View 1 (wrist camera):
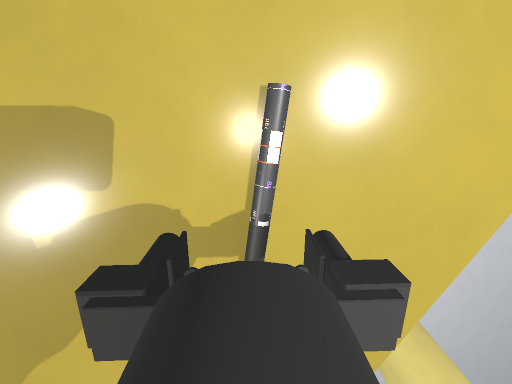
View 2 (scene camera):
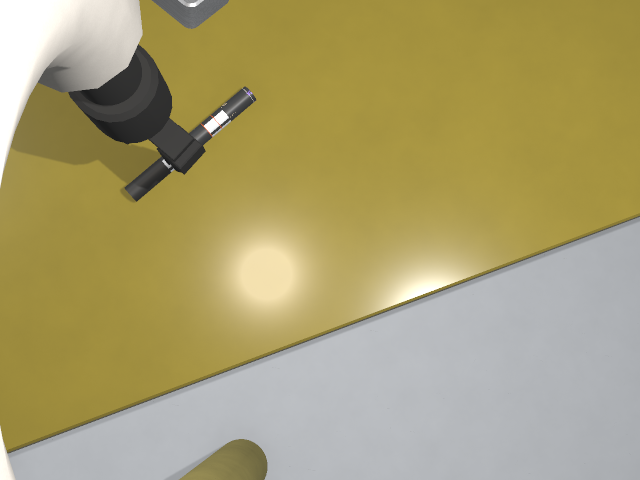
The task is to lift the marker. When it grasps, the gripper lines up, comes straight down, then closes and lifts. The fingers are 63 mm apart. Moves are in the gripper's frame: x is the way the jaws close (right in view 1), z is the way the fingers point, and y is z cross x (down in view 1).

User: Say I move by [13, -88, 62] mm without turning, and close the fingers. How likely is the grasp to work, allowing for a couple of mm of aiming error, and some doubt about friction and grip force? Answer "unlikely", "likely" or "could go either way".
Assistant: likely

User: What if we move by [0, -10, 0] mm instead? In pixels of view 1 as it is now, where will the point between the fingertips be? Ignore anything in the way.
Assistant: [246, 233]

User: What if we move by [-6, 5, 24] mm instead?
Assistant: [237, 238]
